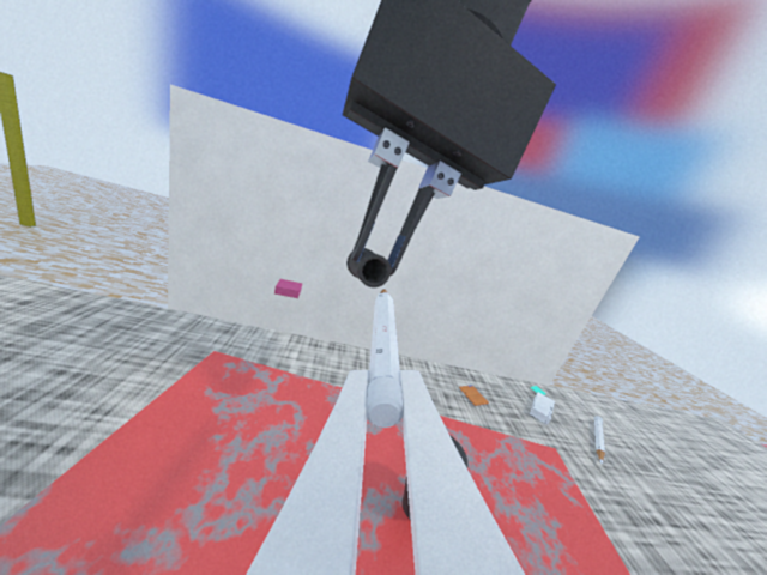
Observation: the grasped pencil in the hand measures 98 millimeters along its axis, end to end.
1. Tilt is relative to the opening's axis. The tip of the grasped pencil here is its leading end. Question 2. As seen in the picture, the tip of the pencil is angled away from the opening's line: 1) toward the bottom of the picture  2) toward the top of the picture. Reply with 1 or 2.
2
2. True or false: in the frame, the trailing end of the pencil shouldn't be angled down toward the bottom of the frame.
True
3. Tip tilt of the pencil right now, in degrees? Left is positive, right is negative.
-15°
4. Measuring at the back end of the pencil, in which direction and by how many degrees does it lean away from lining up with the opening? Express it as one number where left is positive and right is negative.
+15°
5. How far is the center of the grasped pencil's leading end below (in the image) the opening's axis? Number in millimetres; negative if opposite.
+6
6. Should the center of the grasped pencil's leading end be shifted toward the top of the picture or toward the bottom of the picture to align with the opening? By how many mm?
6 mm up
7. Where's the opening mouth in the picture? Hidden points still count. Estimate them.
(374, 271)
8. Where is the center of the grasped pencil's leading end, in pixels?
(383, 288)
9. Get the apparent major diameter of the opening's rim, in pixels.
25
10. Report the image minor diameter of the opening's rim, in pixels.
24
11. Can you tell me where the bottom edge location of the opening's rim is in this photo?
(375, 283)
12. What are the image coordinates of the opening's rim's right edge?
(387, 270)
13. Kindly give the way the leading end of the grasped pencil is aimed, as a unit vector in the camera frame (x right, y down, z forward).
[0.00, -0.31, 0.95]
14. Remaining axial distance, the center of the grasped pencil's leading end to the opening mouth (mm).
Hard to tell at this size: probably 12 to 30 mm. A closer look would settle it.
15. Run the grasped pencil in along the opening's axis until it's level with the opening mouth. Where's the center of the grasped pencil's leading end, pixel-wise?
(374, 280)
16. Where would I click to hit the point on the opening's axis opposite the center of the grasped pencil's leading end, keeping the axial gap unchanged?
(384, 277)
